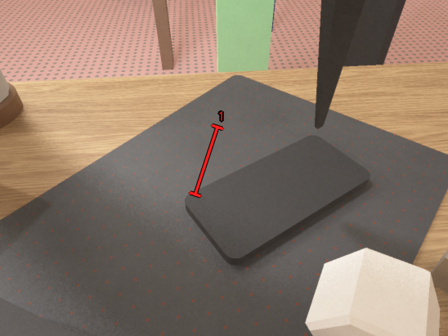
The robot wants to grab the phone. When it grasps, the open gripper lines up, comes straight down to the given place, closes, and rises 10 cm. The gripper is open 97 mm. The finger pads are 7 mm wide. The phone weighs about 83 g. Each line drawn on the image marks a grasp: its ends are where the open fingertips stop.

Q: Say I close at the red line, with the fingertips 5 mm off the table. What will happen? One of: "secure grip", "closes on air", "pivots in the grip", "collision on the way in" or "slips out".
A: collision on the way in
